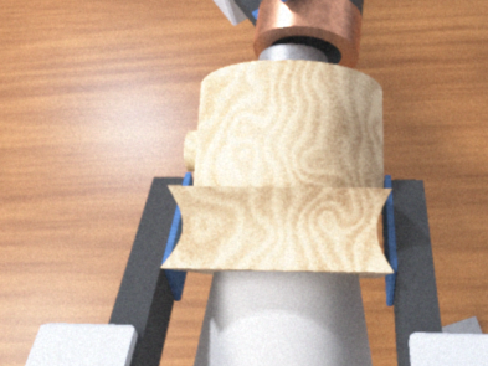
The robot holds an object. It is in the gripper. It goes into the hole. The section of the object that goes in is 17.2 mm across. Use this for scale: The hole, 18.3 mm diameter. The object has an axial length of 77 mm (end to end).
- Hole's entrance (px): (305, 53)
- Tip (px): (293, 57)
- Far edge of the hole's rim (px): (303, 70)
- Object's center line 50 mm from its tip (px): (286, 260)
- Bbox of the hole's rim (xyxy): [269, 35, 341, 70]
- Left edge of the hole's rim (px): (269, 49)
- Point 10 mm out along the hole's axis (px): (301, 89)
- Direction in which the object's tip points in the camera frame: [0.02, -0.96, 0.28]
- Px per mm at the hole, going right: 4.0
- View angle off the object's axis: 67.8°
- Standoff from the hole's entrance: 1.2 mm
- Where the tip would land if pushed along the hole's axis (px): (293, 52)
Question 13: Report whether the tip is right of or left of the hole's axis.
Left
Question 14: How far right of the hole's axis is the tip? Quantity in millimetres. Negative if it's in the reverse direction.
-3.1
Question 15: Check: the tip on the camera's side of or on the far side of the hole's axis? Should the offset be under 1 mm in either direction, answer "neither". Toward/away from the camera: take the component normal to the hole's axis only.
neither
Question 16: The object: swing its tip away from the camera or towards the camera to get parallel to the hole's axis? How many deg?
Away, 5.6°
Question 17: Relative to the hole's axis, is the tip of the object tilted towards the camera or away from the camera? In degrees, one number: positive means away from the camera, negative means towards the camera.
-5.6
